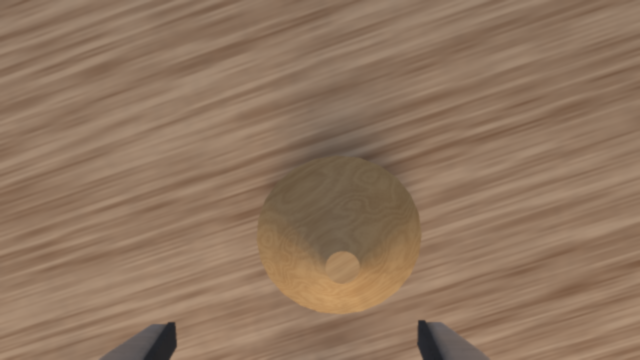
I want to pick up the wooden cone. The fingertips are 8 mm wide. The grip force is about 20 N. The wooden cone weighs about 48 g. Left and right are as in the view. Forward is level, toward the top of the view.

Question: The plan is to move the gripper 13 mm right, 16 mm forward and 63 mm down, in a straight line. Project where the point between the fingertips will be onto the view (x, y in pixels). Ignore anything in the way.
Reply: (336, 221)

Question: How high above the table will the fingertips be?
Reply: 28 mm

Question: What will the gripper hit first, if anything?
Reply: Nothing
